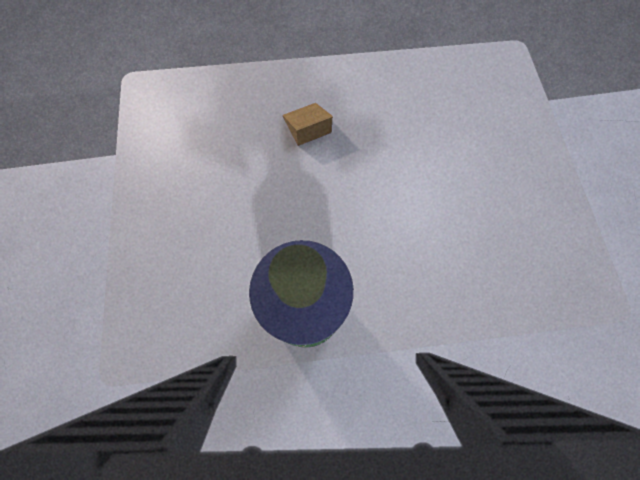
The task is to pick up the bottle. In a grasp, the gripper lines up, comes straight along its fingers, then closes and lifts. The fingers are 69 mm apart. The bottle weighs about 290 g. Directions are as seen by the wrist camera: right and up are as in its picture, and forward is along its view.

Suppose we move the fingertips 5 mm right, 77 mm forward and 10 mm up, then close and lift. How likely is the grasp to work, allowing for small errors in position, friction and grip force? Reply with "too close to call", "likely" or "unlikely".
unlikely
